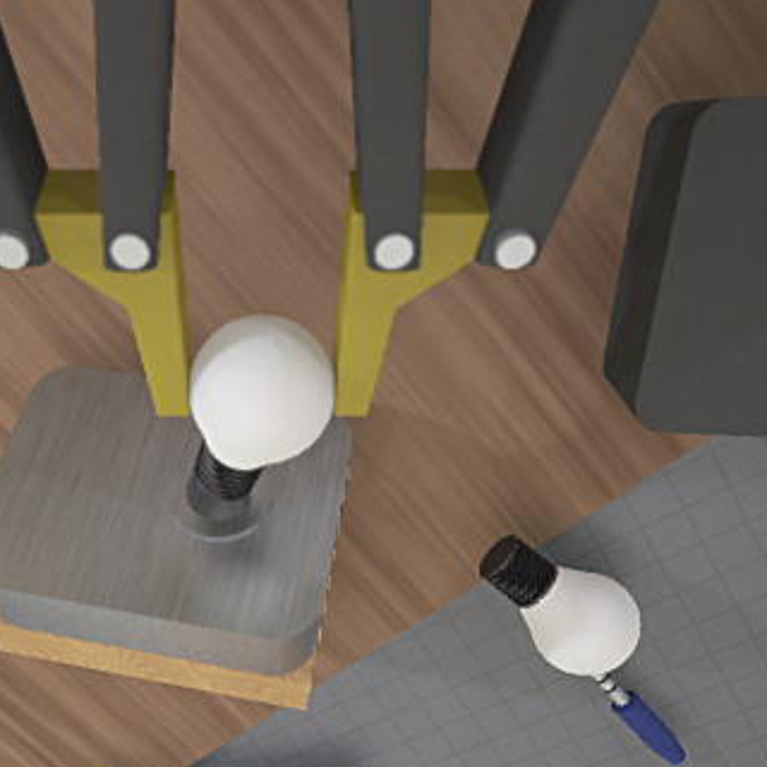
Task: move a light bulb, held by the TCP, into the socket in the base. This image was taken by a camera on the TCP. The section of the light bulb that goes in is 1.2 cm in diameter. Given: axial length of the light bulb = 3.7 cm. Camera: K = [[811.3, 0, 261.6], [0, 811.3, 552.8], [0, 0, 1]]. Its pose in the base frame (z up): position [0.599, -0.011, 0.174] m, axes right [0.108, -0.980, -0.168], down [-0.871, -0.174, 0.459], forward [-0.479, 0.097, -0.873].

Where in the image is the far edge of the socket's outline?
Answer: (216, 463)
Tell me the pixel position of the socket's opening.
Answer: (219, 491)
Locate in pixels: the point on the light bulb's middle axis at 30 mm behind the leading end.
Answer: (269, 374)
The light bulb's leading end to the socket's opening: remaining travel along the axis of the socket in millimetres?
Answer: 7 mm
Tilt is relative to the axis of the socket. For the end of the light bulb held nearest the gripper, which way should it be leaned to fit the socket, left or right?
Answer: left
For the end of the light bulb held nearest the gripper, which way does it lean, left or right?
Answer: right
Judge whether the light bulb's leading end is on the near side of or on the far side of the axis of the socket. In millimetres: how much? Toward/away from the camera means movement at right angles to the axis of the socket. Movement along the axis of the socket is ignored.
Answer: near side, 1 mm
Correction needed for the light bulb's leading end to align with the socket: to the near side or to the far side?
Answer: far side
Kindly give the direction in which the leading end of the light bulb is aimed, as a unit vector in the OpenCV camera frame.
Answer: [-0.27, 0.43, 0.86]
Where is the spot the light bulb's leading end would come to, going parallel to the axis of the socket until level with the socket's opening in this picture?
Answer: (225, 495)
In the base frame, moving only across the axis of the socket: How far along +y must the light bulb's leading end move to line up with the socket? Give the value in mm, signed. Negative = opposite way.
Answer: +1
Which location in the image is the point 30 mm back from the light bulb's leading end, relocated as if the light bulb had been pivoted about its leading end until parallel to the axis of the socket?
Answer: (215, 363)
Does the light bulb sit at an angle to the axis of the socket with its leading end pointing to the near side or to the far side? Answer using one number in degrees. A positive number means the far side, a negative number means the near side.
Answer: +4
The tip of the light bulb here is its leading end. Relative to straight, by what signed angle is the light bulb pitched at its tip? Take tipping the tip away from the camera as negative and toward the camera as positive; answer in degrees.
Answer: -4°
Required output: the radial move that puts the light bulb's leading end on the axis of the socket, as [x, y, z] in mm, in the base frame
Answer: [0.4, 1.4, -0.7]
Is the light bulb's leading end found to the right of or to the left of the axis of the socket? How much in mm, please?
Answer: right, 1 mm
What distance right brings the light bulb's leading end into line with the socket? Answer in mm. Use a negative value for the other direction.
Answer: -1
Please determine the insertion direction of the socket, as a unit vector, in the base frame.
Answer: [-0.84, 0.00, -0.54]
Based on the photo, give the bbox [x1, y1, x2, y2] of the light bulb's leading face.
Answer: [193, 449, 253, 502]
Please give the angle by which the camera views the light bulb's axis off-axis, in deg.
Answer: 34°
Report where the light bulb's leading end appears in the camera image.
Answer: (223, 475)
